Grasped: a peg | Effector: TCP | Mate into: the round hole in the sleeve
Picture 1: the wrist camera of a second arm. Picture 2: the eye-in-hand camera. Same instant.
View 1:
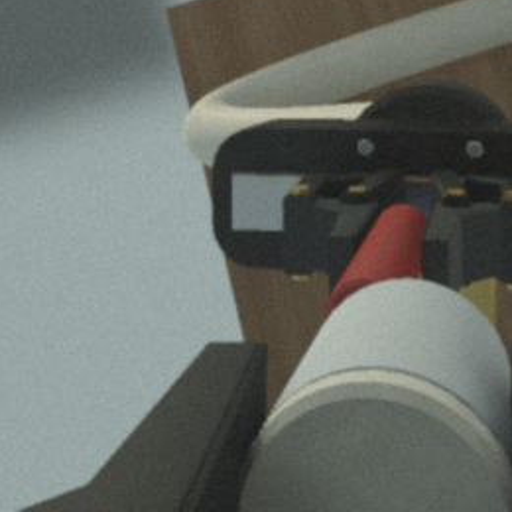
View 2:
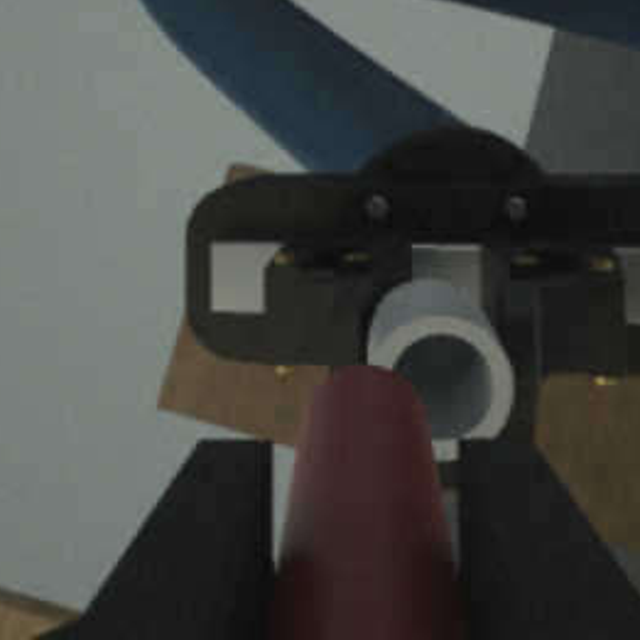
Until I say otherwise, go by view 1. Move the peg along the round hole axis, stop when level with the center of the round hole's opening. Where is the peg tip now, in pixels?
(305, 449)
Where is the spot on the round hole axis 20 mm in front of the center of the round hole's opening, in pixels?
(425, 313)
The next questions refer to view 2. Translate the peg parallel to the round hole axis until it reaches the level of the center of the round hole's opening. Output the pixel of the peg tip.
(364, 331)
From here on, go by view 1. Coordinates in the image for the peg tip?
(363, 322)
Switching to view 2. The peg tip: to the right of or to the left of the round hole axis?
Left
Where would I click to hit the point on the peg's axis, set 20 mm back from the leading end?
(365, 516)
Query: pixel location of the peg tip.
(364, 425)
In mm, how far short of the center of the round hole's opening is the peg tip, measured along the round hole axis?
37.7 mm
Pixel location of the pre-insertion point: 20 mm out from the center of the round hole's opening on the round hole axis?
(455, 438)
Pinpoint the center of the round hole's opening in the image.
(441, 386)
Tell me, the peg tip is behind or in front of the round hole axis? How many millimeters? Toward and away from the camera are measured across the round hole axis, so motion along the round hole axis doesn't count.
10.0 mm in front
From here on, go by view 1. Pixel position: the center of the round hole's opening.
(409, 379)
